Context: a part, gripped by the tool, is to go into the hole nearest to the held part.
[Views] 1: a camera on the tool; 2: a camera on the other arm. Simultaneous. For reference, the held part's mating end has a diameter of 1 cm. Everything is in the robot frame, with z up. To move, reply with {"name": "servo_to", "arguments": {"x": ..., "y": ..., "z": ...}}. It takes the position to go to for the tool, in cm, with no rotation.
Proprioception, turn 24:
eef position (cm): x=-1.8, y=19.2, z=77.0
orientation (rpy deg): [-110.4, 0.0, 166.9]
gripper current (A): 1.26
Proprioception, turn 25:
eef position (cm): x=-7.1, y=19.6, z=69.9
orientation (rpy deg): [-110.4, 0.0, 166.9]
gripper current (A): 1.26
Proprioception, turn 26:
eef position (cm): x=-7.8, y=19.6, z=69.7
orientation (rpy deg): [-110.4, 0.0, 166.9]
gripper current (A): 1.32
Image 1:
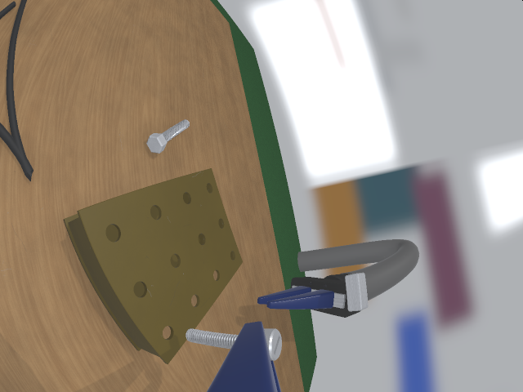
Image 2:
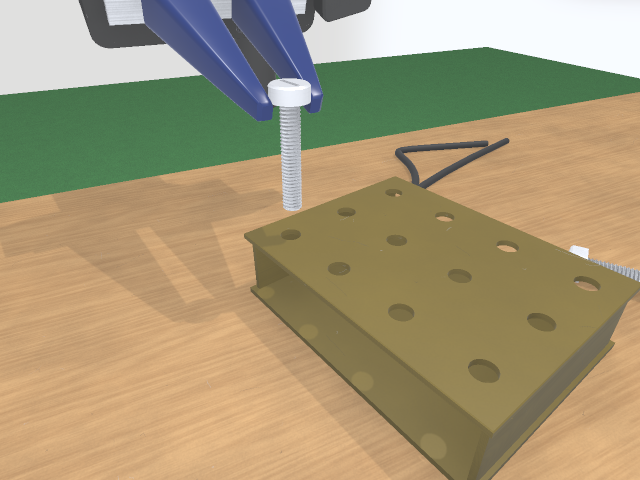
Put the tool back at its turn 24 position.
{"name": "servo_to", "arguments": {"x": -1.8, "y": 19.2, "z": 77.0}}

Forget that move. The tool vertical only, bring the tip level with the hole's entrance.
{"name": "servo_to", "arguments": {"x": -7.8, "y": 19.6, "z": 67.8}}

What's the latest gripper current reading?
1.32 A
